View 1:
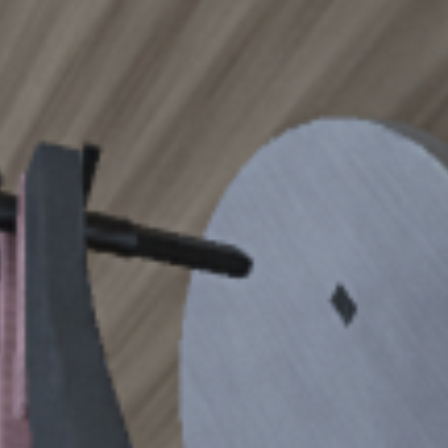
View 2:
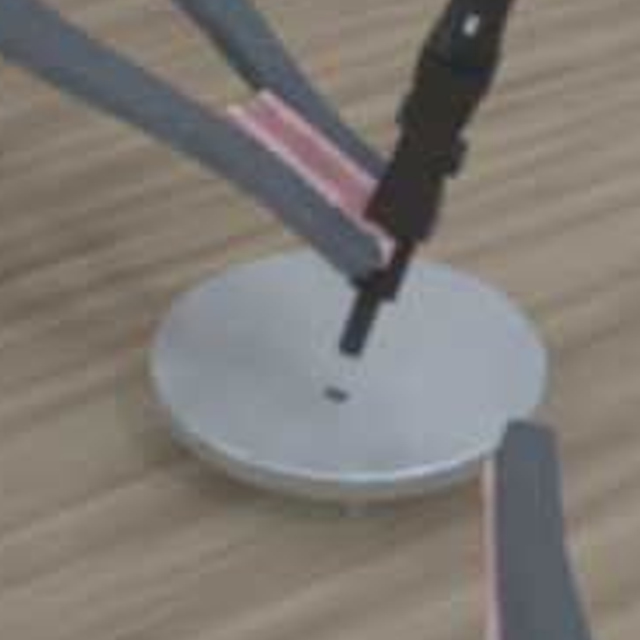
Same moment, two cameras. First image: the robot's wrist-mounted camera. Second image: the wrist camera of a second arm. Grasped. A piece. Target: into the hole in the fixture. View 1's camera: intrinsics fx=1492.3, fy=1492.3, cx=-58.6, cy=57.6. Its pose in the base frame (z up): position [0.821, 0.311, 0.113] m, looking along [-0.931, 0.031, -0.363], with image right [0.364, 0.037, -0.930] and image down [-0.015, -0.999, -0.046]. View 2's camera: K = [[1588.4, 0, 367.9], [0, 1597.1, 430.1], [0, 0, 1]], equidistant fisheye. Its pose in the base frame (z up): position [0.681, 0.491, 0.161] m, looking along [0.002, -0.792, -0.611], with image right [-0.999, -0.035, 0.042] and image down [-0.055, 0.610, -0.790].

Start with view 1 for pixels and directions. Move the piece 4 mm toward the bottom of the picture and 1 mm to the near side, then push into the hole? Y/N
No. Tilt the piece's rear end 12° toward the bottom of the picture and 12° to the near side, pivoting on its tip. Turn it 26° clockwise, as seen from its rear end. Then make that move, and slide it straight in.

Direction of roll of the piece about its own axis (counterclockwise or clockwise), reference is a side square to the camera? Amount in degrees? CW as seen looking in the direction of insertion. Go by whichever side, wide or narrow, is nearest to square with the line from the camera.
Can't tell exactly from this view: probably between 22° clockwise and 22° counterclockwise. A closer look or another angle would help.

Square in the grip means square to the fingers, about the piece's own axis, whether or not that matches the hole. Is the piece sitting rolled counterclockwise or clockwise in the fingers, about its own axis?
counterclockwise
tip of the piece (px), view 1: (247, 264)
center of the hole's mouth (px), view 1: (343, 304)
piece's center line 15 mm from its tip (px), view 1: (113, 235)
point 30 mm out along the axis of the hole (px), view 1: (94, 309)
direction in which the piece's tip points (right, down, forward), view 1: [0.97, 0.22, 0.13]
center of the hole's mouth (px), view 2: (335, 394)
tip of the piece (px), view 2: (348, 352)
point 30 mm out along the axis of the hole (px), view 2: (342, 228)
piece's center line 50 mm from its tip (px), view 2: (446, 93)
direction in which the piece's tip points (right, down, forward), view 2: [-0.26, 0.63, 0.73]
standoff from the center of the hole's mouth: 11 mm
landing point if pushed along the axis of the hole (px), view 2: (346, 411)
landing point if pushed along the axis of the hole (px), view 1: (334, 264)
